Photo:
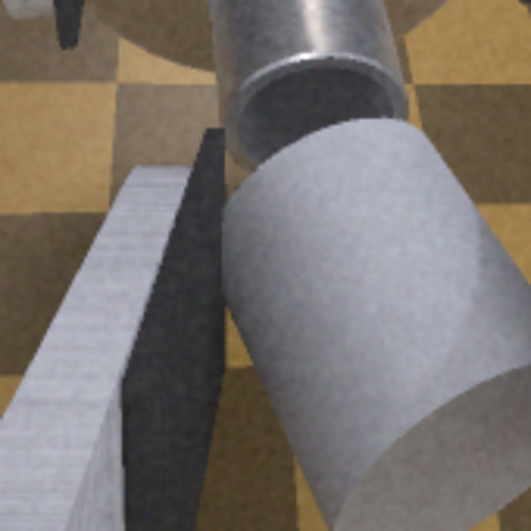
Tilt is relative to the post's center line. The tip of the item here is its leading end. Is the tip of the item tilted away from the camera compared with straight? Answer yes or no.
no
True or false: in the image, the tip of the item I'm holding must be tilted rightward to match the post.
True
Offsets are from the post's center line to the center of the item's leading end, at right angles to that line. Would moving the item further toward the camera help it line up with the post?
Yes
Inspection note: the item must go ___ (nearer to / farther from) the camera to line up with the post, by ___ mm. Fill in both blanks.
Nearer to, 3 mm
